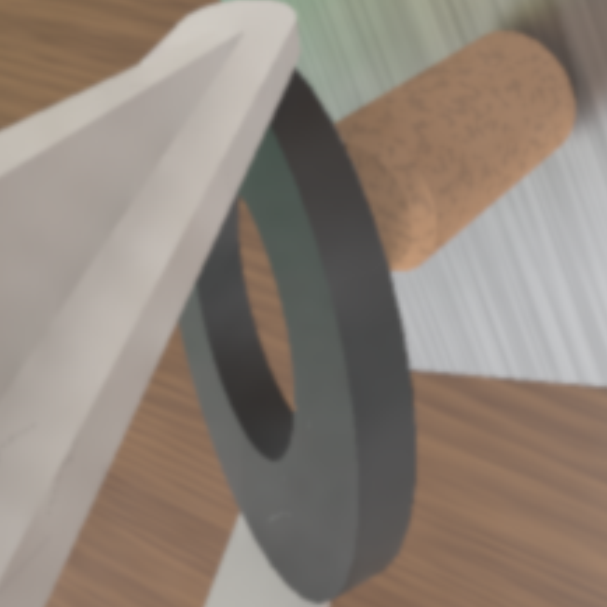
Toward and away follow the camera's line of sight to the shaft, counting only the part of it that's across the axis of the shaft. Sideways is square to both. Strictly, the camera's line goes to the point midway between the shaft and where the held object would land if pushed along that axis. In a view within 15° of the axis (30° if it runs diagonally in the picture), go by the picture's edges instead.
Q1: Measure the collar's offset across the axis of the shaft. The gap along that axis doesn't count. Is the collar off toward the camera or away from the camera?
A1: toward the camera
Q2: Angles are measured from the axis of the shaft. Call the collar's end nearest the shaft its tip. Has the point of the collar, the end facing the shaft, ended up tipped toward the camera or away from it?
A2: Toward the camera
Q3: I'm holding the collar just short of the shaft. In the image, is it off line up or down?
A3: down
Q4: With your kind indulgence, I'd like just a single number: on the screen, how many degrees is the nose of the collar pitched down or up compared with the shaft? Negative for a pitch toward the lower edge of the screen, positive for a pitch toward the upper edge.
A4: -18°
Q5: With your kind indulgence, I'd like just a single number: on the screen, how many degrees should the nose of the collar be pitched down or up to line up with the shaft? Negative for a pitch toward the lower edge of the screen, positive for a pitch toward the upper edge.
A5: +18°
